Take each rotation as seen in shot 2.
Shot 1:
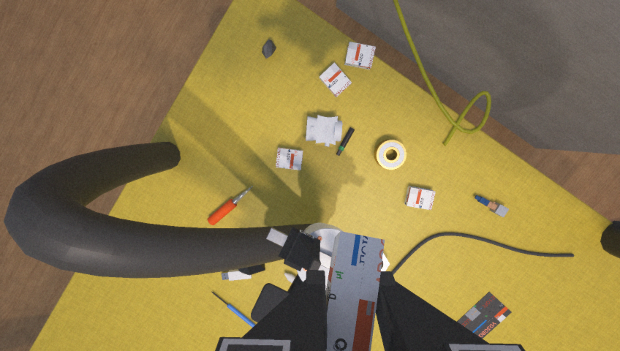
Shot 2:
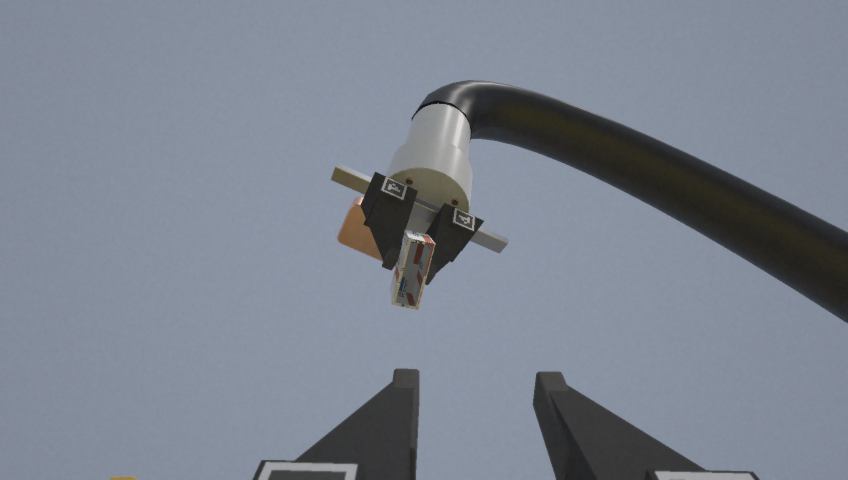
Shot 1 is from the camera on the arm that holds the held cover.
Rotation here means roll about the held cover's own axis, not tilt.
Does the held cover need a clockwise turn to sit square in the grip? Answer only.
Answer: yes
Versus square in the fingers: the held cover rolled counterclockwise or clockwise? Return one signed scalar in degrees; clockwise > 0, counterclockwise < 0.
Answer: -10
